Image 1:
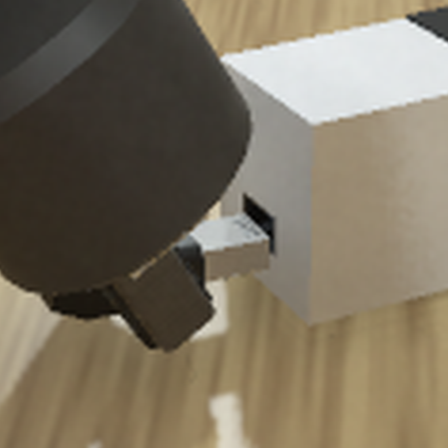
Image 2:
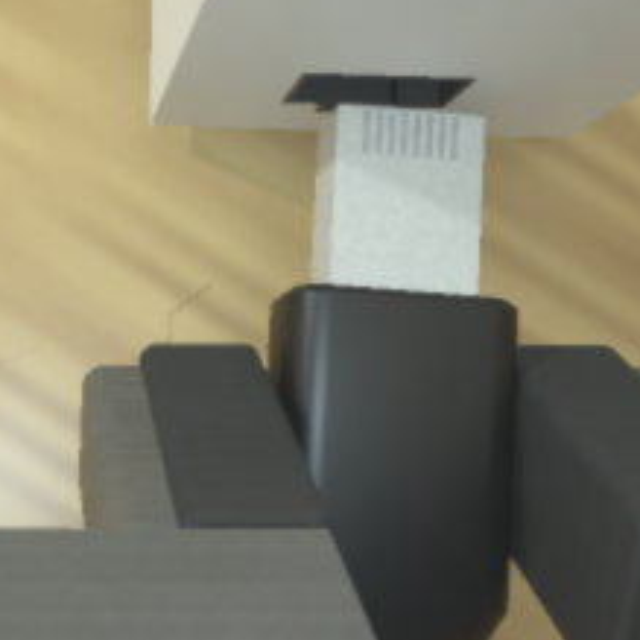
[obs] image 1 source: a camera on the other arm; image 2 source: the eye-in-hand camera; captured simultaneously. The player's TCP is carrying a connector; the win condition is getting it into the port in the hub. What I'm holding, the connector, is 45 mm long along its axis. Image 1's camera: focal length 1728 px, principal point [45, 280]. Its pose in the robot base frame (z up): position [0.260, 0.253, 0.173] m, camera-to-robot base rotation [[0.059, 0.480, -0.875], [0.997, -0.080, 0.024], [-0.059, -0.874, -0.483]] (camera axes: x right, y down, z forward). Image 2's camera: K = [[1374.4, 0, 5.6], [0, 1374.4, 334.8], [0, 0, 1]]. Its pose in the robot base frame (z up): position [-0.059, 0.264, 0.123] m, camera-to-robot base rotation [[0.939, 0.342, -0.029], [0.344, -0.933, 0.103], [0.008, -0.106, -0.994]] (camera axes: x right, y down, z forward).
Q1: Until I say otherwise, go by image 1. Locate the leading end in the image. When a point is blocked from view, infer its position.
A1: [257, 240]
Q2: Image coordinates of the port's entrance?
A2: [259, 223]
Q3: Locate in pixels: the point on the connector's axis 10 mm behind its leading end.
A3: [210, 250]
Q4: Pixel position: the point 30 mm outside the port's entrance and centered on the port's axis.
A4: [119, 257]
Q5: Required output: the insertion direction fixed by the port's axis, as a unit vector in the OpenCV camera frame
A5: [0.93, -0.23, 0.30]
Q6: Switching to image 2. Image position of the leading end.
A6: [399, 119]
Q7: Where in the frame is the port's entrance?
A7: [375, 91]
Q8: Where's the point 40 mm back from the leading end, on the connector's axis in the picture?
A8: [376, 616]
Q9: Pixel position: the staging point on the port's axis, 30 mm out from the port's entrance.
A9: [374, 466]
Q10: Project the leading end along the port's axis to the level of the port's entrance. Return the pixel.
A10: [399, 99]
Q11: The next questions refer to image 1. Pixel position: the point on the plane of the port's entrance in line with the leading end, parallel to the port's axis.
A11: [265, 238]
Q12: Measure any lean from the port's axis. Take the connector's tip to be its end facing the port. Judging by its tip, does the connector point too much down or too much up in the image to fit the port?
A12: down
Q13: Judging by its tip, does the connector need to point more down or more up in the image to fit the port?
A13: up
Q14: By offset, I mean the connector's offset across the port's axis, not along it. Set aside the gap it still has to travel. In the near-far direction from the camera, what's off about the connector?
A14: It's too near the camera.
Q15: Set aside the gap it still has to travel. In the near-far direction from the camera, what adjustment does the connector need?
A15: Move it farther from the camera.
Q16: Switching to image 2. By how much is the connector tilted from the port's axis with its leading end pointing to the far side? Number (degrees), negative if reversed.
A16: +2
